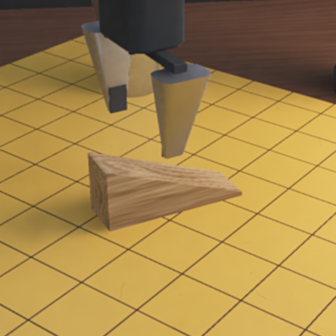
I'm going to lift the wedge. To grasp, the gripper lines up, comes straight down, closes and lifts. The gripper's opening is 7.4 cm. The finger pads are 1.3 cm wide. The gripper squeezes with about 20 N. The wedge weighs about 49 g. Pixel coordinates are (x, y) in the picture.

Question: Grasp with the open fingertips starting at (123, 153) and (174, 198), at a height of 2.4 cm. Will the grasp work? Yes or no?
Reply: Yes
